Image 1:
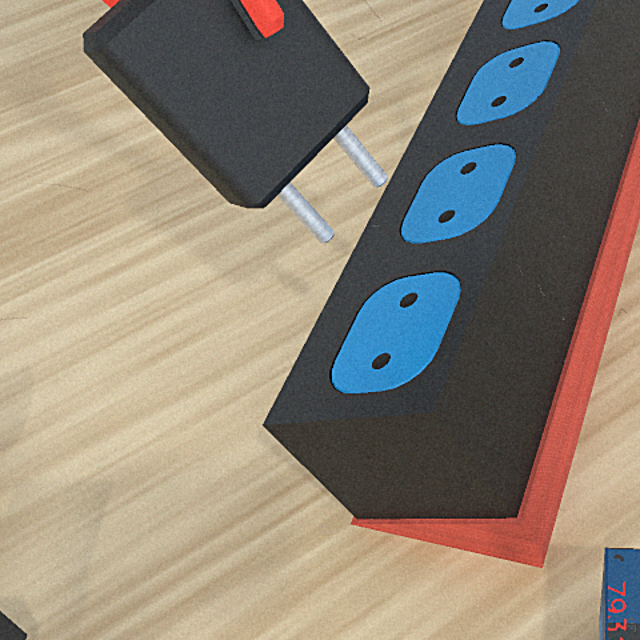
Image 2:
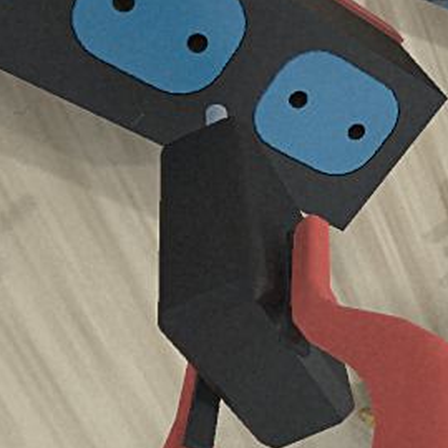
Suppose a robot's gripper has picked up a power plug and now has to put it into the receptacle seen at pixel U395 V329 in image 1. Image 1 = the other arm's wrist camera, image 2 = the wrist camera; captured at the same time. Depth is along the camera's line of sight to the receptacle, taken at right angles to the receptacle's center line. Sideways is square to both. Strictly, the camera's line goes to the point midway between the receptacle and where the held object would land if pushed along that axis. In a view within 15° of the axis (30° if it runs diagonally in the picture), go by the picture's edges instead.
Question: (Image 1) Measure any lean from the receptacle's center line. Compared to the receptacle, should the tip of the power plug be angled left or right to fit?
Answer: Left.
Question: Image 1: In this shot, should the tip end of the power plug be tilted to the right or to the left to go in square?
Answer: It should be tilted to the left.
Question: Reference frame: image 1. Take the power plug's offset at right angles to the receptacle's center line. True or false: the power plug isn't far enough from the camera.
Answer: False
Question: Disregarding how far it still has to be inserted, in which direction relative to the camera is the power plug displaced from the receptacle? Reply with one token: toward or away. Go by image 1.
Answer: away
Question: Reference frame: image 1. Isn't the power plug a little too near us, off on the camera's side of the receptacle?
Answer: No
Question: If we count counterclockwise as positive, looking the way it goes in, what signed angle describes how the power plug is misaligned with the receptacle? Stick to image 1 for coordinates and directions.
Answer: -29°
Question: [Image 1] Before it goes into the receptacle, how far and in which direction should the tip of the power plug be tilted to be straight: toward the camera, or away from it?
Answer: 5° away from the camera
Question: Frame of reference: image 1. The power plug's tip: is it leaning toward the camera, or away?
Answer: toward
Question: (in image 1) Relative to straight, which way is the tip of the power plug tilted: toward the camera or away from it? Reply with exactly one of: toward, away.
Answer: toward
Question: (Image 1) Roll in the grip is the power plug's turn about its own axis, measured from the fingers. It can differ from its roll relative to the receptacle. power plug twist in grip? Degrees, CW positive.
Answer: +29°
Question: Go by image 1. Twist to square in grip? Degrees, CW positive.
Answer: -29°
